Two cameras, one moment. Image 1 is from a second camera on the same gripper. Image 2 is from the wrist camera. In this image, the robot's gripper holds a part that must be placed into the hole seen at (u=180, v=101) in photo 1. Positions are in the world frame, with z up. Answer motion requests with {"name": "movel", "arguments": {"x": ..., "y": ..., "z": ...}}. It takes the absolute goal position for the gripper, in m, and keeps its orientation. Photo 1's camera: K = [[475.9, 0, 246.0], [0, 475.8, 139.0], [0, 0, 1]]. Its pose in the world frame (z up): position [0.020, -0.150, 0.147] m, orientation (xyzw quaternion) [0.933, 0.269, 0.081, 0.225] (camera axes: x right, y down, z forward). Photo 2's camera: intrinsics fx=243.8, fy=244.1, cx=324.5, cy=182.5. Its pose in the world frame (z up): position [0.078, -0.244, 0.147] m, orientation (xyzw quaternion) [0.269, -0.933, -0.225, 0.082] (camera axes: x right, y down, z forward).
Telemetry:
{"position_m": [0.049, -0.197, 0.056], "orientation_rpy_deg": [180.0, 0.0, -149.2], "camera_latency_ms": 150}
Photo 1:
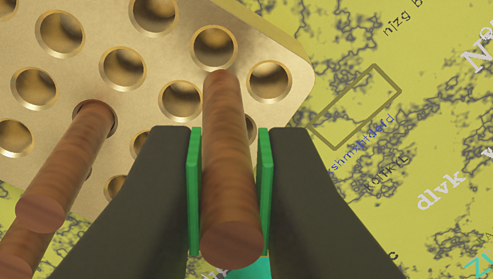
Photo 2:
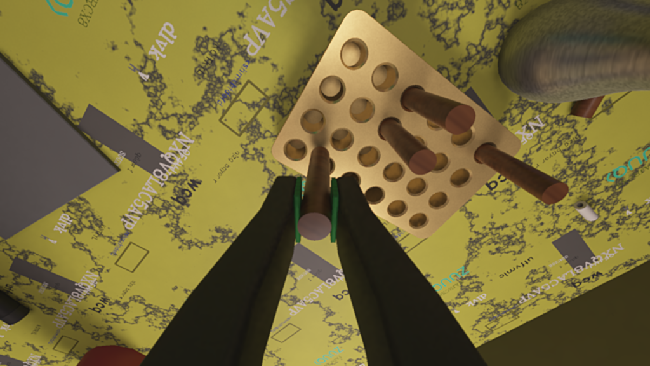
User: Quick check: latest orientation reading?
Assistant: [180.0, 0.0, -149.2]
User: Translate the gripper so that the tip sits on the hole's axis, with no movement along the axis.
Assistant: {"name": "movel", "arguments": {"x": 0.041, "y": -0.211, "z": 0.056}}
